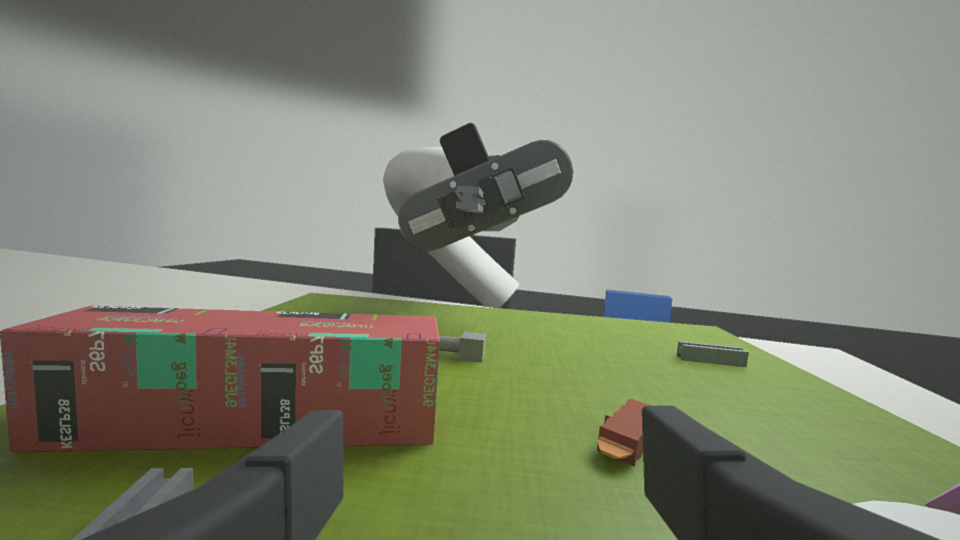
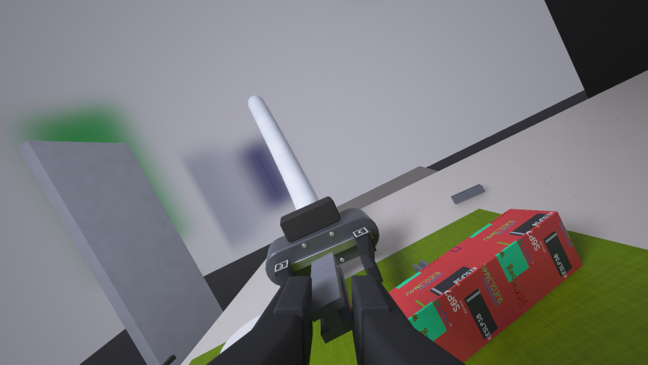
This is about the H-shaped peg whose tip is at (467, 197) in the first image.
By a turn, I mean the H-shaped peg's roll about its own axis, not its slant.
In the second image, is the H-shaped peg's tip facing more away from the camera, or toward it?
Away
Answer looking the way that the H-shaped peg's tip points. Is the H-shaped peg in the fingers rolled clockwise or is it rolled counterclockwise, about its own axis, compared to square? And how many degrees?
Counterclockwise, 26 degrees
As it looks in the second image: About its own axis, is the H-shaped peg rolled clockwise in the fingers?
No
